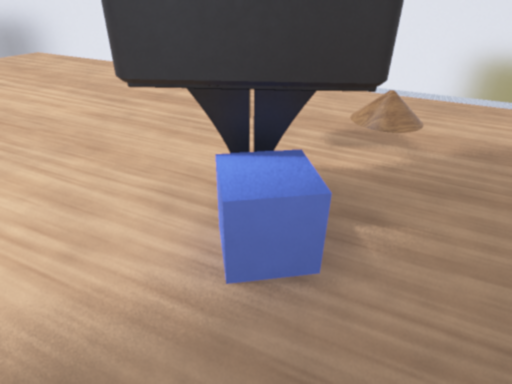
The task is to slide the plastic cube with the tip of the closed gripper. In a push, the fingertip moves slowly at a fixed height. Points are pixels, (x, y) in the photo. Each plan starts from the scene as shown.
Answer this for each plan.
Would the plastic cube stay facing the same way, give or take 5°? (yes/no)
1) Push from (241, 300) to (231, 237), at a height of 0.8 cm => no
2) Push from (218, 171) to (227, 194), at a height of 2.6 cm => no
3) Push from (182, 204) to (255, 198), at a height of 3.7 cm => no
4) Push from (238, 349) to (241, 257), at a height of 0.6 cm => no
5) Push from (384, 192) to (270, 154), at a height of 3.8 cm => no
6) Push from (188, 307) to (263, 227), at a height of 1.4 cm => no
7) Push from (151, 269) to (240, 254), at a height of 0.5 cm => no
